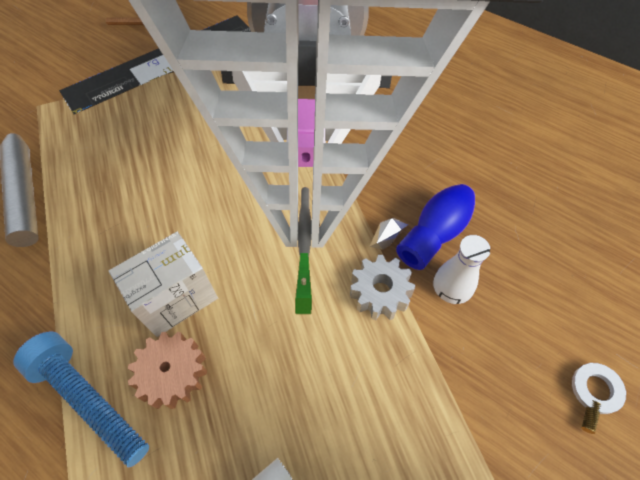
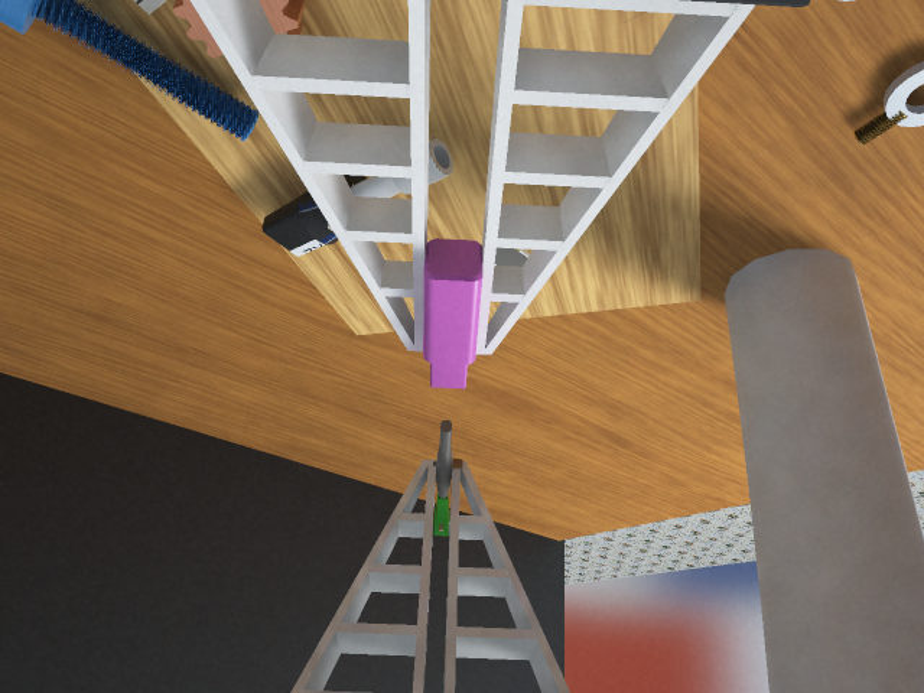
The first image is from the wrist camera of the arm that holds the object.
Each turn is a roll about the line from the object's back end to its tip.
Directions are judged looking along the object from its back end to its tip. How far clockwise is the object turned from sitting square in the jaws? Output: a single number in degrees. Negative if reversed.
0
